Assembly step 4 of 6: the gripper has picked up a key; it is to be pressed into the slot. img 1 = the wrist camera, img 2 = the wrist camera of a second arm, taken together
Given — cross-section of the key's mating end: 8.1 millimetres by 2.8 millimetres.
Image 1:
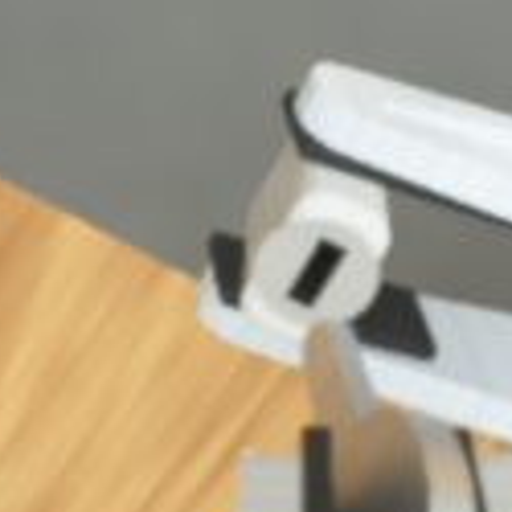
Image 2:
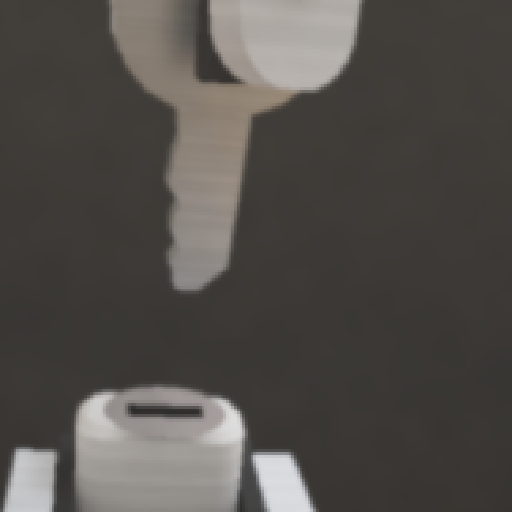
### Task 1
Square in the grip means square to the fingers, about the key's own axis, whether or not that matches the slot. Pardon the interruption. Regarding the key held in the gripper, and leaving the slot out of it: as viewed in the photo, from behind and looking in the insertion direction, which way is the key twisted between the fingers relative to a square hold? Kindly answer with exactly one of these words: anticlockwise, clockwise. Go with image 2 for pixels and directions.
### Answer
clockwise

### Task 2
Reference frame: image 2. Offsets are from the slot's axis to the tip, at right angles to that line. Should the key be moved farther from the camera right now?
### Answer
No

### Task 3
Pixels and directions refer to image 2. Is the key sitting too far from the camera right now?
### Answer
Yes

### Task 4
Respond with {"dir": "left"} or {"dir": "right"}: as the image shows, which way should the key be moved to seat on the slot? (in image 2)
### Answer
{"dir": "left"}

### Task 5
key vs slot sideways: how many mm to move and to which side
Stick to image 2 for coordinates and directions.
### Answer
1.3 mm, left

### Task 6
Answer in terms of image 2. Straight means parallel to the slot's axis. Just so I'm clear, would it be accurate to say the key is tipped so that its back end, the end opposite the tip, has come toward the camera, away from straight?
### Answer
Yes

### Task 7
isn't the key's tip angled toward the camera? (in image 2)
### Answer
no

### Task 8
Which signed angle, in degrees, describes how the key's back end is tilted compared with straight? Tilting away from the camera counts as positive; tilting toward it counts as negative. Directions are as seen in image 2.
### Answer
-8°

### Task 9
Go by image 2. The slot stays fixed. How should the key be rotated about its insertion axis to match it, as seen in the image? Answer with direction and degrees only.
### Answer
clockwise 6 degrees

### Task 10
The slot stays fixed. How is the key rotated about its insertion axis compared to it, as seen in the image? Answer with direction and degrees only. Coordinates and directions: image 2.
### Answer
counterclockwise 6 degrees

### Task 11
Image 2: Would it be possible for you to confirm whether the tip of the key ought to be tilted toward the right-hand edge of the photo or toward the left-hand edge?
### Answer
It ought to be tilted toward the right-hand edge.

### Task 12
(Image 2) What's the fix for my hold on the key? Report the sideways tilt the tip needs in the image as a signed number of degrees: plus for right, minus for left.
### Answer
4°
